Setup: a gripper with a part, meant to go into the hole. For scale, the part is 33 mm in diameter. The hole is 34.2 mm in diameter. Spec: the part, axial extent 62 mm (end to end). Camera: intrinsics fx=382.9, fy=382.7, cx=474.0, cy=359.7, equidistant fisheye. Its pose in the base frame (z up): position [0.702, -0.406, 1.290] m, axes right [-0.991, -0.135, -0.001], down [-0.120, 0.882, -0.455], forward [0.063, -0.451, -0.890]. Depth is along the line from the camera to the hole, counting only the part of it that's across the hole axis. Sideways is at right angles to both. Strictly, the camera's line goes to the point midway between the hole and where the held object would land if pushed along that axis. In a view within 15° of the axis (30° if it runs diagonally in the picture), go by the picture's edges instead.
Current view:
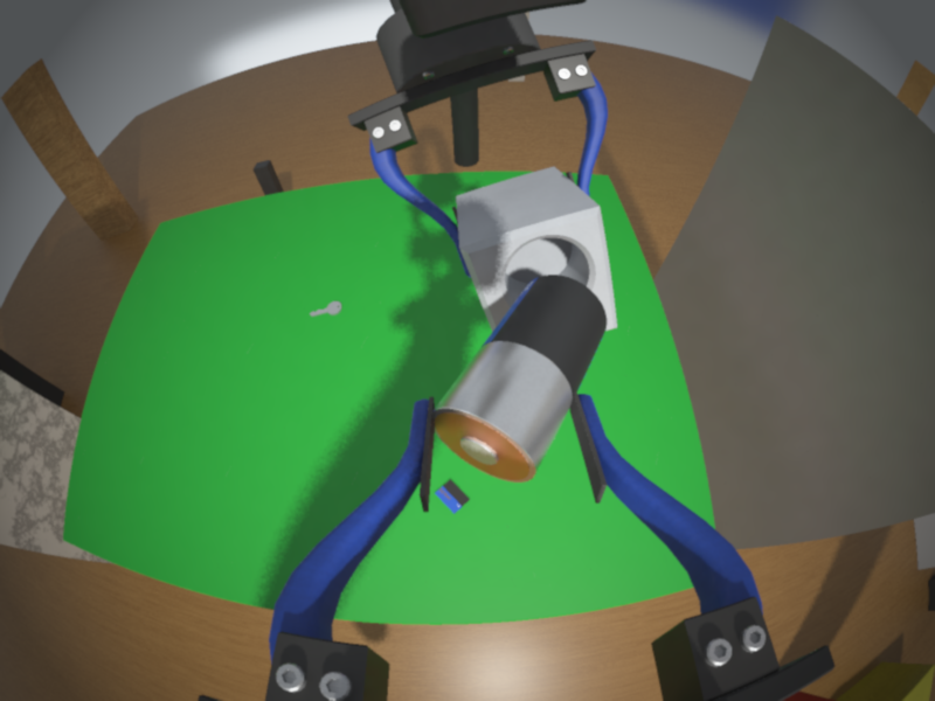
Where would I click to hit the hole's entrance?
[549, 280]
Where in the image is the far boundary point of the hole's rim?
[563, 312]
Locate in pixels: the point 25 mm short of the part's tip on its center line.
[535, 359]
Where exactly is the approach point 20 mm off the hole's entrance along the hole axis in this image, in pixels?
[561, 307]
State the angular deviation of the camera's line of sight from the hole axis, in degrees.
31.7
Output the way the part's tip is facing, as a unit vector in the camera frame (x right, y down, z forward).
[0.50, -0.68, 0.54]
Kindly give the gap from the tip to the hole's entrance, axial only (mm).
15.9
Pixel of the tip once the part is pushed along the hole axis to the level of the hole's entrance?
[554, 290]
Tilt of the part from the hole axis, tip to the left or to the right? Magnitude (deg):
34.5° right
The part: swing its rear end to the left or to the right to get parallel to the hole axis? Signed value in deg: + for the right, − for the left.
34.5
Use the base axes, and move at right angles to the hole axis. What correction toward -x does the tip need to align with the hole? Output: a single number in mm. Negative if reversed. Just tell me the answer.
-2.6
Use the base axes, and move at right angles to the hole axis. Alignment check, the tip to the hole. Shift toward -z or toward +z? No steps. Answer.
+z
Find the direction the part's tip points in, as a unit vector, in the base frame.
[-0.38, -0.91, -0.17]
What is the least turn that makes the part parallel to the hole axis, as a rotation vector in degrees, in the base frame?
[12, -11, 31]
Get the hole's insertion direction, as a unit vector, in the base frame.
[0.18, -0.91, -0.38]
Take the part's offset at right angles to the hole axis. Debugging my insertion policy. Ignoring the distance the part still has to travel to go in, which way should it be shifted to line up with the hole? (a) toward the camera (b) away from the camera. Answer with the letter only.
a
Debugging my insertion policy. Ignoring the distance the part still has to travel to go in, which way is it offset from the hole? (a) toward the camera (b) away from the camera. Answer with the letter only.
b
